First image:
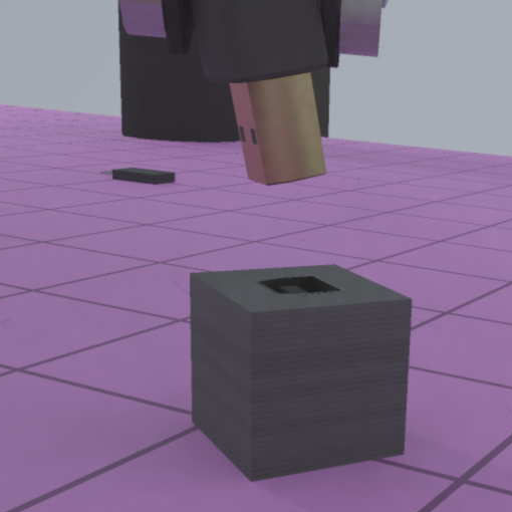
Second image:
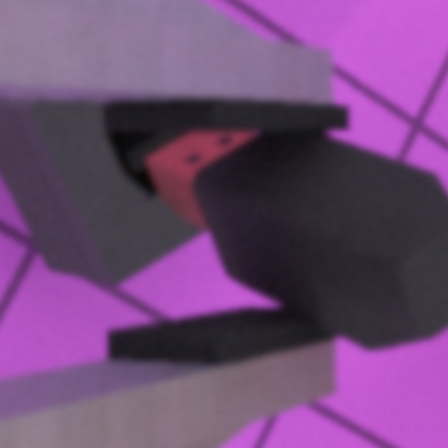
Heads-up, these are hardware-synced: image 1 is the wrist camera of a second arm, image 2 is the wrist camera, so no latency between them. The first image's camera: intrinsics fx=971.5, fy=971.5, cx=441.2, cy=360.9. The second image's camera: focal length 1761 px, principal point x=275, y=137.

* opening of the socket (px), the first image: x=298, y=285
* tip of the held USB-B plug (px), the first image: x=285, y=177
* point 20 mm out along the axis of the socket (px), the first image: x=300, y=117
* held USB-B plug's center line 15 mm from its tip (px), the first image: x=261, y=47
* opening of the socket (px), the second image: x=158, y=148
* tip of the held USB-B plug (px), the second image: x=192, y=171
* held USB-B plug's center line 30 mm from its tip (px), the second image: x=373, y=249
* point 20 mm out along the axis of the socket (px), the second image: x=246, y=152
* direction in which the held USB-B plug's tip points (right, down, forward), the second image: [-0.52, -0.19, 0.83]
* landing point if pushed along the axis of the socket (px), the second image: x=139, y=167
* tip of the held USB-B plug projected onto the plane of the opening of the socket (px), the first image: x=284, y=281

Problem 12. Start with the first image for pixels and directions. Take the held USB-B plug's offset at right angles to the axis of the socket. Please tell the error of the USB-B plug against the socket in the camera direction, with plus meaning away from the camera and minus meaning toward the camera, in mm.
+2.3 mm

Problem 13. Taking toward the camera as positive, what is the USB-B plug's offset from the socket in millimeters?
-2.3 mm

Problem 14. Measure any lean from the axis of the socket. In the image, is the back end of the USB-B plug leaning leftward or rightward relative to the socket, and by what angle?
Leftward, 11°

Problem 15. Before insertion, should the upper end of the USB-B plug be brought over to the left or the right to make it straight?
right

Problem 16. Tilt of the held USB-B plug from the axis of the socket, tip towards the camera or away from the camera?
away
